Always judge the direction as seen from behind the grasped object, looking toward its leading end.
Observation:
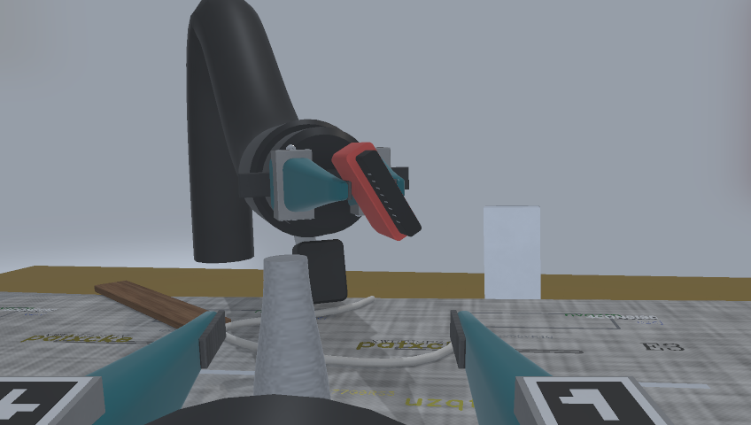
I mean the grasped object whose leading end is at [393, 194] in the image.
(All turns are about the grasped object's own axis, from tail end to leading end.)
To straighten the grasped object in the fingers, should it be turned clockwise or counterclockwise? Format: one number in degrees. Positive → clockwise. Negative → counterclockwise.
-30

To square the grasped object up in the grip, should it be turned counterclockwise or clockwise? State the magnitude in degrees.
30° counterclockwise
